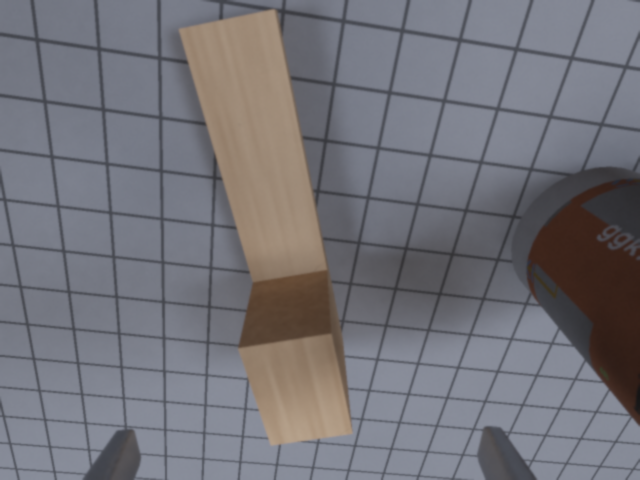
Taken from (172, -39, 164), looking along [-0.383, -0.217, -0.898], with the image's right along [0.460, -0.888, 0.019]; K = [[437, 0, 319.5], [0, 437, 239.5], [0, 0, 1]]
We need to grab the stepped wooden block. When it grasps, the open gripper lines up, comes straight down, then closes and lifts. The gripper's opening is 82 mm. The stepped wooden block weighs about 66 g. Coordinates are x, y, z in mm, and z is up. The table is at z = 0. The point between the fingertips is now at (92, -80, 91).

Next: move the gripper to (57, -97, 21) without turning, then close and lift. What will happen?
It's held firmly, and lifts cleanly.

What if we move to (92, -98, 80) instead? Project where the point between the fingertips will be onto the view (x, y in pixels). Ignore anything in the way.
(370, 426)

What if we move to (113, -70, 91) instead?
(317, 369)

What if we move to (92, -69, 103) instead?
(266, 476)
